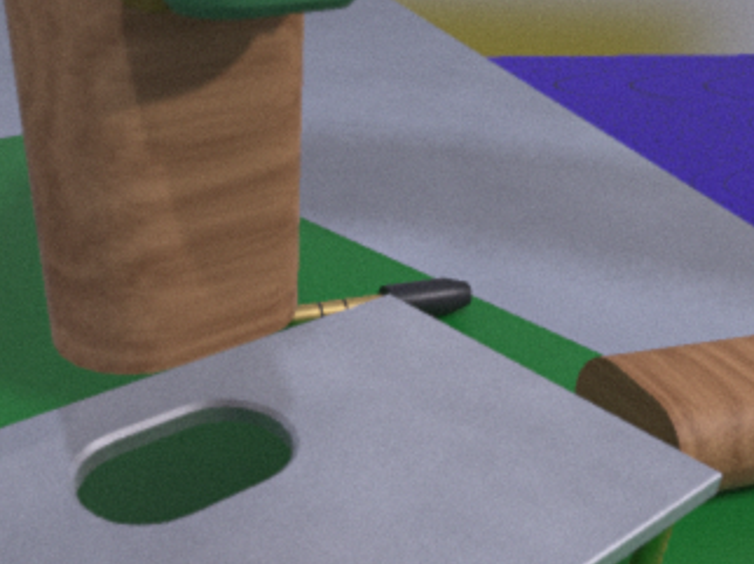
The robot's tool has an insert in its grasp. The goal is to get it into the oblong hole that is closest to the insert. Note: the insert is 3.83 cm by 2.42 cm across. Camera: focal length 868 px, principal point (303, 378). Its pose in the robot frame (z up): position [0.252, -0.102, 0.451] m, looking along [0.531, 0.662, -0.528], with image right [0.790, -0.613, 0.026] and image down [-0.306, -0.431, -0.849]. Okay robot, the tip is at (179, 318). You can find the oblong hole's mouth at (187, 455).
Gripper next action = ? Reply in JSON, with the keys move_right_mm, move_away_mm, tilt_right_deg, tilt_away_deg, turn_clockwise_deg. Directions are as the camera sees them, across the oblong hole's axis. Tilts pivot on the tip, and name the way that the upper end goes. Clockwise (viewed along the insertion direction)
{"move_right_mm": 0.0, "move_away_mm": 0.0, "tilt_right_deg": 0, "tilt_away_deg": 0, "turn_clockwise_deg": 0}

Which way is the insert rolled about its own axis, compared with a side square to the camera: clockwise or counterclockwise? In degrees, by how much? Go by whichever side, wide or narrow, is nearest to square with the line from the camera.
Counterclockwise, 29°

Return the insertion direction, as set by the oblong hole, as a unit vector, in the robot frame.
[0.00, 0.00, -1.00]

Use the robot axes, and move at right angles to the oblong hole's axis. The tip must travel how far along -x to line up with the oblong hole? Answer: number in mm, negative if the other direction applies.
0.0

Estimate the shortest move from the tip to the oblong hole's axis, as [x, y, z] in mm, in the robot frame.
[0.0, 0.0, 0.0]

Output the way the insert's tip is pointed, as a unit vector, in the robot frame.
[0.00, 0.00, -1.00]
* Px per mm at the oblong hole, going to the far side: 3.6
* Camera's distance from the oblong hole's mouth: 14.7 cm
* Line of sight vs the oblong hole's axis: 53°
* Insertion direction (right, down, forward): [-0.03, 0.85, 0.53]
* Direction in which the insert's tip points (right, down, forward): [-0.03, 0.85, 0.53]
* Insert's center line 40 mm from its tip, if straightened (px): (163, 39)
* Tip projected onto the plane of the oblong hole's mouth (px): (187, 455)
